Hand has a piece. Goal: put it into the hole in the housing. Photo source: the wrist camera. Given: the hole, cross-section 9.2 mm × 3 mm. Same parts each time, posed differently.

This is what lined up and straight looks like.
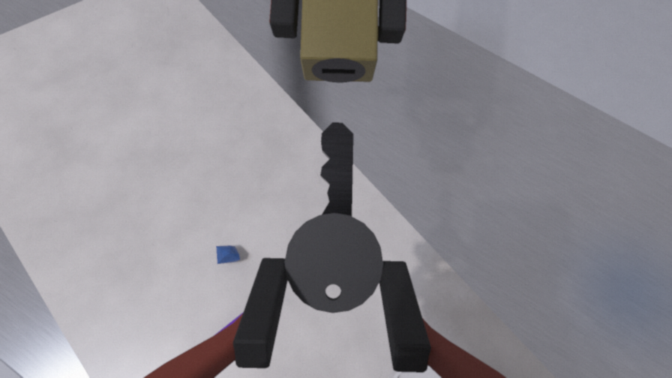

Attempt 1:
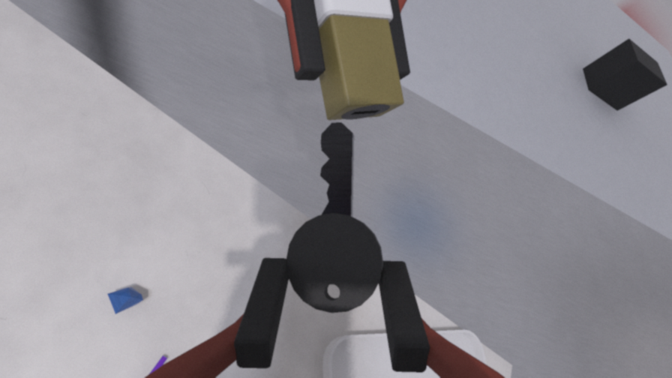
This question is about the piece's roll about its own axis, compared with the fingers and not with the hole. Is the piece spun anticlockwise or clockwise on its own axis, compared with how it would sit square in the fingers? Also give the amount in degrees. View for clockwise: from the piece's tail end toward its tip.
Anticlockwise, 12°
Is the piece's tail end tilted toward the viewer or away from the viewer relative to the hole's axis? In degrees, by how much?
Toward, 7°
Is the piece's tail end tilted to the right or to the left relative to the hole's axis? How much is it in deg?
Left, 12°
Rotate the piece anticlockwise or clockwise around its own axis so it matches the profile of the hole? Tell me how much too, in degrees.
Clockwise, 39°
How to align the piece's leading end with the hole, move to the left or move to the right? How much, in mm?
Right, 8.4 mm
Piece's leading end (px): (337, 123)
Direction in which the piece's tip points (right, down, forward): [0.02, -0.99, 0.11]

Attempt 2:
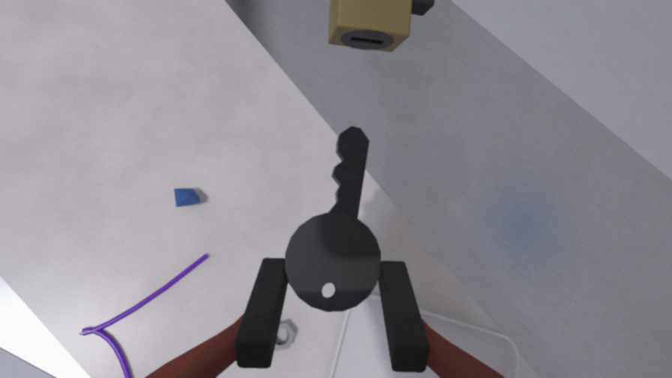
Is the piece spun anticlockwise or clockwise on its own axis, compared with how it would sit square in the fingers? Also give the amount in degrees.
Clockwise, 12°
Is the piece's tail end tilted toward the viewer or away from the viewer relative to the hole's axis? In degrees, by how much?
Toward, 15°
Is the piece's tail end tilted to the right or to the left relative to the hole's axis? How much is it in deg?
Left, 5°
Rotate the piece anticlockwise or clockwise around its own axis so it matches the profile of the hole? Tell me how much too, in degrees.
Clockwise, 1°
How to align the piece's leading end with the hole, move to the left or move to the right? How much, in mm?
Right, 1.8 mm
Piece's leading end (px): (354, 128)
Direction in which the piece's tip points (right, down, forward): [0.16, -0.97, 0.18]

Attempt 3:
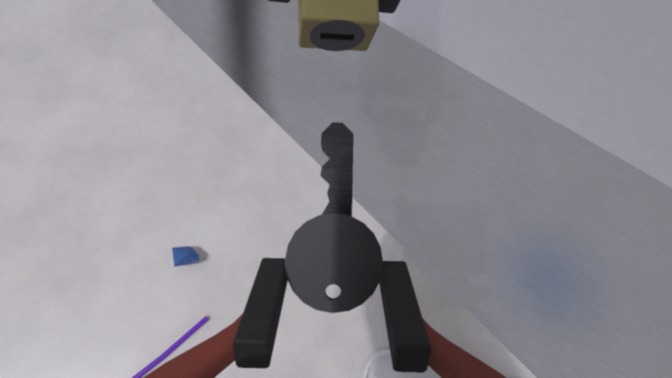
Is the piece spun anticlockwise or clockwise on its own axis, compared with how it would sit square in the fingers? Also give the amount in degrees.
0°
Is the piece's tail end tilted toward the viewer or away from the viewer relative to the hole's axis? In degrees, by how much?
Away, 1°
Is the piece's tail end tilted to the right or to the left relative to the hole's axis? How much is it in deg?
Left, 3°
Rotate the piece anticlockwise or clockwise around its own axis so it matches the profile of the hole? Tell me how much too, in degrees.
Clockwise, 9°
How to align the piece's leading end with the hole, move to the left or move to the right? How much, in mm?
Right, 0.7 mm
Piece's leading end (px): (337, 123)
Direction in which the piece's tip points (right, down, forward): [0.02, -0.99, 0.11]

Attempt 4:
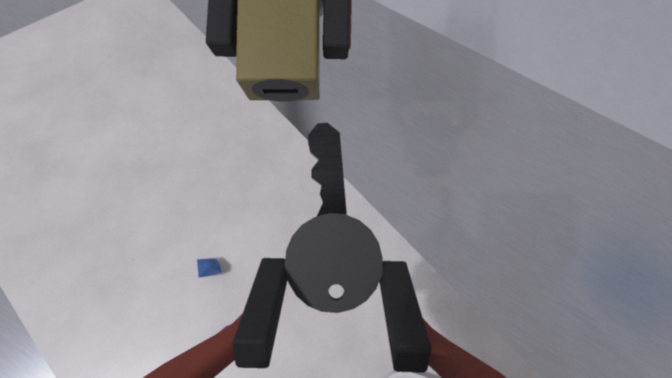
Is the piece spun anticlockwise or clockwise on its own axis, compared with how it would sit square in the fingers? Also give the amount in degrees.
0°
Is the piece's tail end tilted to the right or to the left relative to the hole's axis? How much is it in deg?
Right, 4°
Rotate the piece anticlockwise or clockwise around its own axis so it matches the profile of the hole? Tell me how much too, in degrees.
0°
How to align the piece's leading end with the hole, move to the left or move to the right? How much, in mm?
Left, 11.1 mm
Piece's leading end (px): (322, 124)
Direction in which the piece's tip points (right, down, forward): [-0.08, -0.99, 0.10]

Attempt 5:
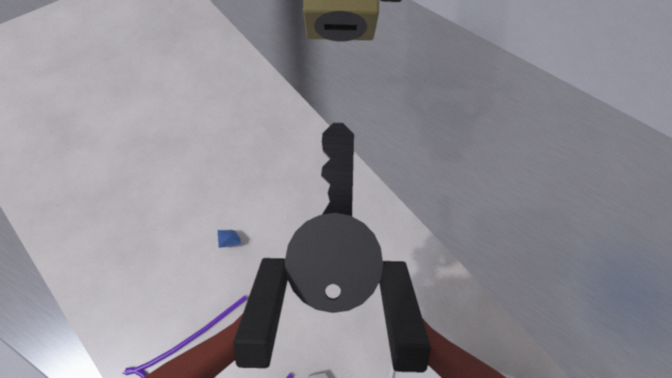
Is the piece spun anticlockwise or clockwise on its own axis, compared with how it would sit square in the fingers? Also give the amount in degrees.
0°
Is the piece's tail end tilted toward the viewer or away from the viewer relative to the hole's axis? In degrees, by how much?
0°
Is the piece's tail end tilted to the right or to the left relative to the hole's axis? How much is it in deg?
0°
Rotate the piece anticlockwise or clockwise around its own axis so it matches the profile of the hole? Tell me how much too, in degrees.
0°
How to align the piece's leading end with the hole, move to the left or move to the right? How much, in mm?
0.0 mm
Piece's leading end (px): (338, 124)
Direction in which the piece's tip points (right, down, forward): [0.03, -0.99, 0.11]

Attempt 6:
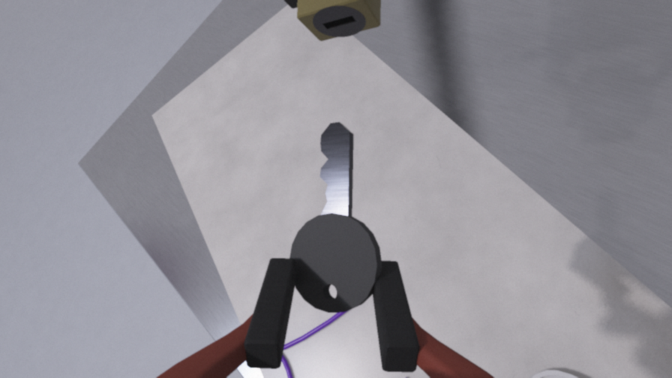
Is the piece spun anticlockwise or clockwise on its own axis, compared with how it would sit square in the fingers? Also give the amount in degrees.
Anticlockwise, 27°
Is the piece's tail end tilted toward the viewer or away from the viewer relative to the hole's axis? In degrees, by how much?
0°
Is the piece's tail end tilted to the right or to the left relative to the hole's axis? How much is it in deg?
0°
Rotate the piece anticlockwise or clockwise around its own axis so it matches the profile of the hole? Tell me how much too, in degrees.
0°
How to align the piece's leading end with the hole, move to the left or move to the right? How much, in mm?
Left, 0.1 mm
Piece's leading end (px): (337, 123)
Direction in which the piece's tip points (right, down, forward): [0.02, -0.99, 0.11]

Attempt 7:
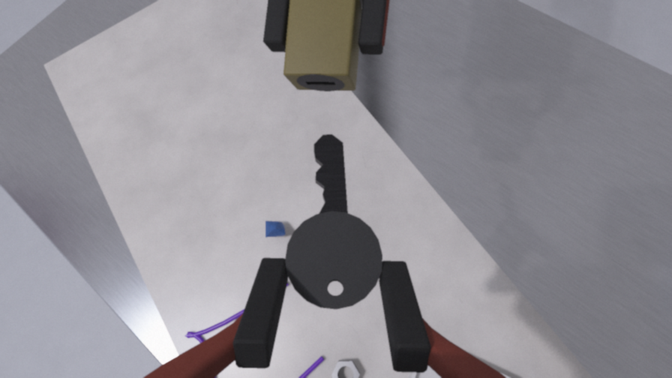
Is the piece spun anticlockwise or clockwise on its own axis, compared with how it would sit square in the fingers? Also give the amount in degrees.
0°
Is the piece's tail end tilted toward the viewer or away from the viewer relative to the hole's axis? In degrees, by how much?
Toward, 21°
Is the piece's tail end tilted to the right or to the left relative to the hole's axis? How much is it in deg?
Right, 7°
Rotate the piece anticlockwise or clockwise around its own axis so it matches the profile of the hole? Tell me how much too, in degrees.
Anticlockwise, 12°
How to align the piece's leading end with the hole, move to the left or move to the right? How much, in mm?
Left, 3.6 mm
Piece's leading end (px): (327, 136)
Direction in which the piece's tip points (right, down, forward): [-0.05, -0.93, 0.37]
